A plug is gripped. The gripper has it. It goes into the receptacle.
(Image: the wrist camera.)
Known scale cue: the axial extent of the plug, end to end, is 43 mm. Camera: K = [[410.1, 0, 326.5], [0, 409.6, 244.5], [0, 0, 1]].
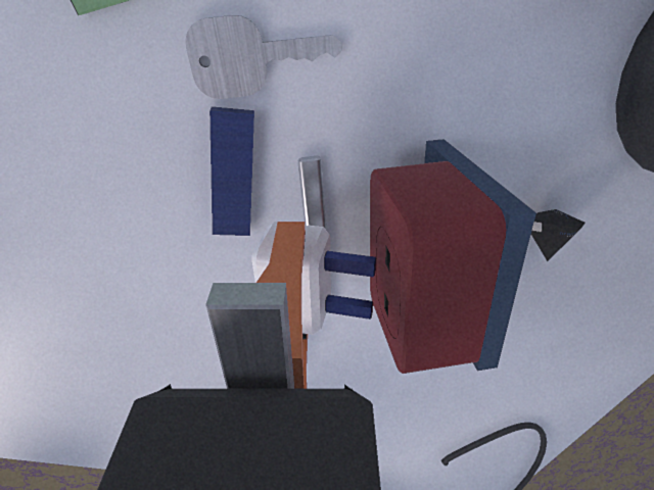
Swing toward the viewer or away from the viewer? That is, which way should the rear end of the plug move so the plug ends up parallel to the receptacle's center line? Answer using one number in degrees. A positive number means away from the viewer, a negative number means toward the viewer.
-15
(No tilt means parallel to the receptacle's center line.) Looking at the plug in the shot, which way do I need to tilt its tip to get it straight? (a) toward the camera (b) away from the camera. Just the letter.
b
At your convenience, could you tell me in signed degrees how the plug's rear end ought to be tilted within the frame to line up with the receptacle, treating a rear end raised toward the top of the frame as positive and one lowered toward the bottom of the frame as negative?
-16°
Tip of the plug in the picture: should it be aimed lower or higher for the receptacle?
higher
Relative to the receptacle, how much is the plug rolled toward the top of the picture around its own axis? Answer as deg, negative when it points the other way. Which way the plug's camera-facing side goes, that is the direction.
-5
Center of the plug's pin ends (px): (374, 289)
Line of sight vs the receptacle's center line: 77°
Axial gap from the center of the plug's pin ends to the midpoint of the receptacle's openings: 6 mm
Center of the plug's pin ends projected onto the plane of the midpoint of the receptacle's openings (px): (389, 287)
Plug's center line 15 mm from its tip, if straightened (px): (334, 295)
